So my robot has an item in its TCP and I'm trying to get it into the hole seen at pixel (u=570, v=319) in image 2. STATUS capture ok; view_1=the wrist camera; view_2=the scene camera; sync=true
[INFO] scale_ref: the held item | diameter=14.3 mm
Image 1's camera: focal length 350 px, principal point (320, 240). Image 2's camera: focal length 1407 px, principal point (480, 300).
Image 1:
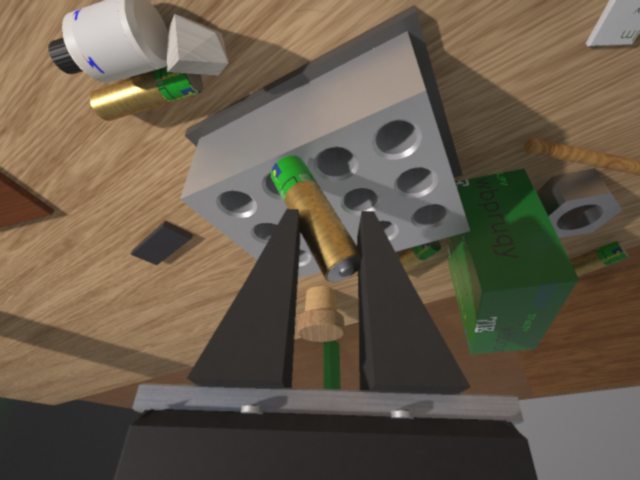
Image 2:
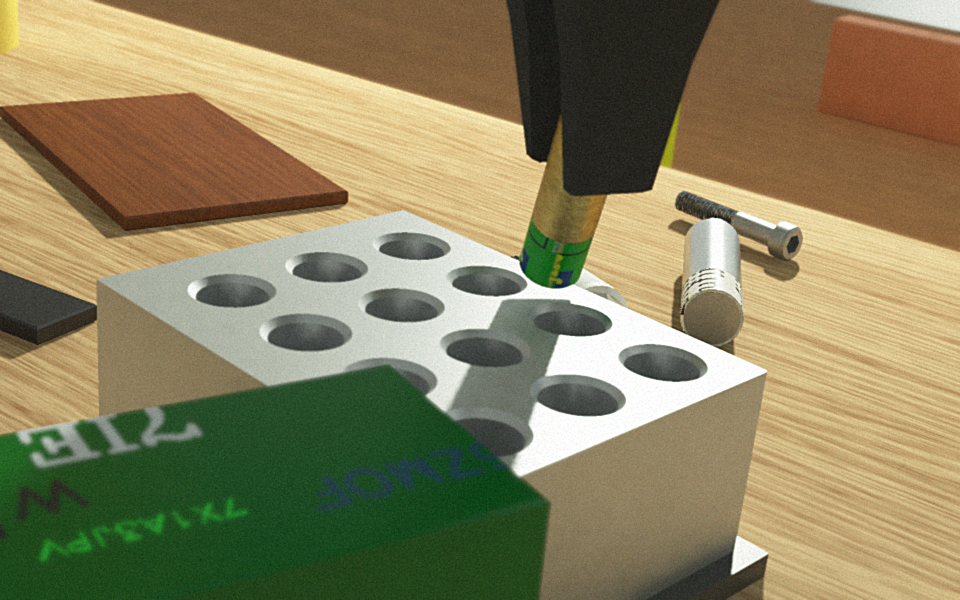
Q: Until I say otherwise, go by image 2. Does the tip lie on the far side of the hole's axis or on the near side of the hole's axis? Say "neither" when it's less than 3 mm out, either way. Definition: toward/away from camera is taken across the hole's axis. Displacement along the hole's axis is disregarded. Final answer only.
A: far side

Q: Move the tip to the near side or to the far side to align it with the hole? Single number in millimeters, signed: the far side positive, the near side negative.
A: -18.4

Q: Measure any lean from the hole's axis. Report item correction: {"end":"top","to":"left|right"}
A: {"end":"top","to":"left"}

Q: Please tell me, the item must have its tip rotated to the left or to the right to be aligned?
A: To the right.

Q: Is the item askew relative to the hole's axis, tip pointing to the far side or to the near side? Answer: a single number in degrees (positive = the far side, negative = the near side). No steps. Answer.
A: 23.6

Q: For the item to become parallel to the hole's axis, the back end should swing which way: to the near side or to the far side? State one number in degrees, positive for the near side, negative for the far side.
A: -23.6
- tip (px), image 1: (287, 169)
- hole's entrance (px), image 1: (336, 164)
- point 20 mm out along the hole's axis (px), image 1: (337, 201)
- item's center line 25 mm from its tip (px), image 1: (313, 214)
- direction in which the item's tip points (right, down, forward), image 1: [-0.42, -0.74, 0.52]
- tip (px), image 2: (549, 267)
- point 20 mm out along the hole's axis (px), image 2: (580, 231)
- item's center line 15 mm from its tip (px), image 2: (564, 219)
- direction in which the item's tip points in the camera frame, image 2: [-0.18, 0.67, 0.72]
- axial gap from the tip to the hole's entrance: 4.2 mm
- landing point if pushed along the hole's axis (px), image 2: (547, 284)
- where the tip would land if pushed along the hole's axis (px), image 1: (288, 162)
